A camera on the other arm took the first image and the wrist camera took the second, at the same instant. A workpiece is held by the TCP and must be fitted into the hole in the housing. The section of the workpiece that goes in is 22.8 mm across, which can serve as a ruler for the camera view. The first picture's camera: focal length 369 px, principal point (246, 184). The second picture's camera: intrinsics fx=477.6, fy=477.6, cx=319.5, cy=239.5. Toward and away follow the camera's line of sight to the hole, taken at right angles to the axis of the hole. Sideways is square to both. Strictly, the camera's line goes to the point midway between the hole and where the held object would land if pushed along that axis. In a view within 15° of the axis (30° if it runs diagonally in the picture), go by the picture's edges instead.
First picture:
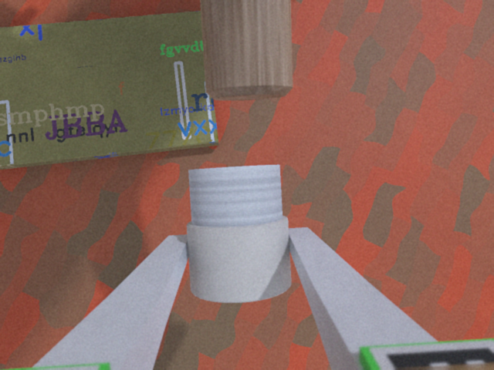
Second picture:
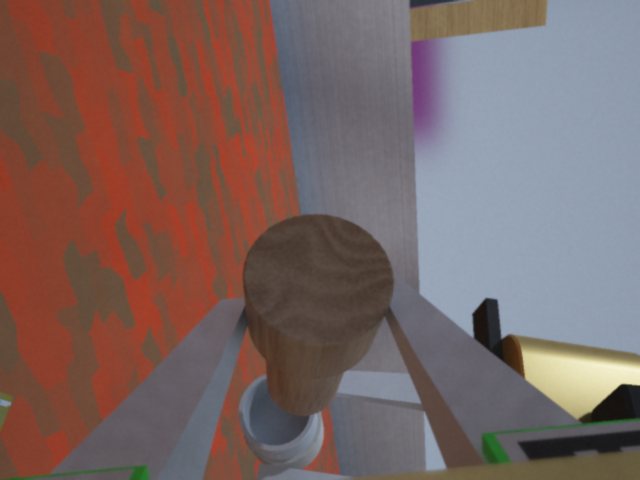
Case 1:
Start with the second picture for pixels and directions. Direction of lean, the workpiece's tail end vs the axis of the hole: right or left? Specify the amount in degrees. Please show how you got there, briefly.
Leading end at (302, 380)
50 mm back along its center line: (313, 311)
If it were straight, that would be at (285, 309)
The difference has a component of 25.2 px right
At about 4.34 px/mm, that's 25.2 / 4.34 = 5.8 mm
Its tail end leans asin(5.8 / 50) = 7° that way, so its leading end points left
So: 7° right
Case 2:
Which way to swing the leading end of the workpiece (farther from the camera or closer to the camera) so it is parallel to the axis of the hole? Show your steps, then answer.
Leading end at (302, 380)
50 mm back along its center line: (313, 311)
If it were straight, that would be at (285, 309)
The difference has a component of 10.0 px closer to the camera
At about 3.92 px/mm, that's 10.0 / 3.92 = 2.6 mm
Its tail end leans asin(2.6 / 50) = 3° that way, so its leading end points farther from the camera
So: closer
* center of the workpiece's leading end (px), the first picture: (249, 97)
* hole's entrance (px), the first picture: (234, 167)
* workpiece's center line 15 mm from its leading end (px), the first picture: (246, 38)
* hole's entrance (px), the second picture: (276, 409)
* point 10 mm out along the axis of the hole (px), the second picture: (272, 401)
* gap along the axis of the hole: 18.0 mm
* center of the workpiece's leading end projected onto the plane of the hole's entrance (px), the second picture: (306, 397)
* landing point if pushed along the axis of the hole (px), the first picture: (253, 165)
